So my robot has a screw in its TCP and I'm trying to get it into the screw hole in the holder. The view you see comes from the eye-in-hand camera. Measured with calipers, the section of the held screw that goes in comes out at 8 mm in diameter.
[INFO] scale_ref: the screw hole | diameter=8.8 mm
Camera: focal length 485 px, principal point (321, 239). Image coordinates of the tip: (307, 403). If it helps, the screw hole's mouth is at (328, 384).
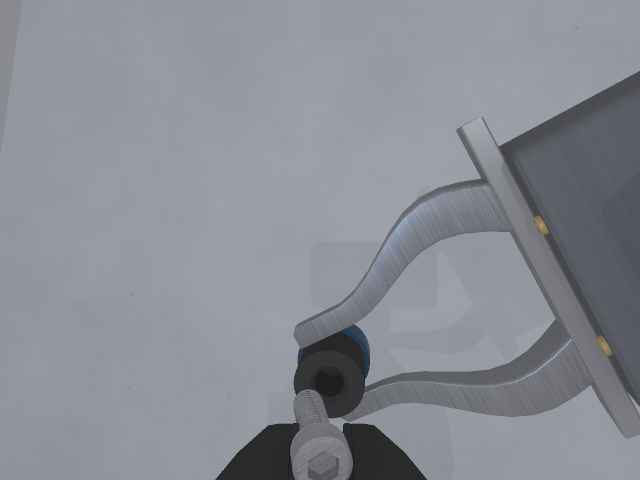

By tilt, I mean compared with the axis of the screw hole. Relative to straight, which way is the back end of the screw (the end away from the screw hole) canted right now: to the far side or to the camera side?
Camera side
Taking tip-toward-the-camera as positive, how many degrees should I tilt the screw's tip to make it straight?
5.0 degrees
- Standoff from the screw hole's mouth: 15.3 mm
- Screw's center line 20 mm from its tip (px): (317, 441)
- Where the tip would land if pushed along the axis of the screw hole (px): (314, 378)
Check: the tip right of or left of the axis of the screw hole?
Left
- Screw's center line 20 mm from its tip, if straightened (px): (296, 445)
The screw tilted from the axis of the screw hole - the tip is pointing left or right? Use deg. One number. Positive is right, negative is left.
-12.5
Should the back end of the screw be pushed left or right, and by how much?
Left, 12.5°
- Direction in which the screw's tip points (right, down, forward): [-0.13, -0.10, 0.99]
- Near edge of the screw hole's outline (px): (332, 371)
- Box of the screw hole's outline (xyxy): [314, 370, 343, 398]
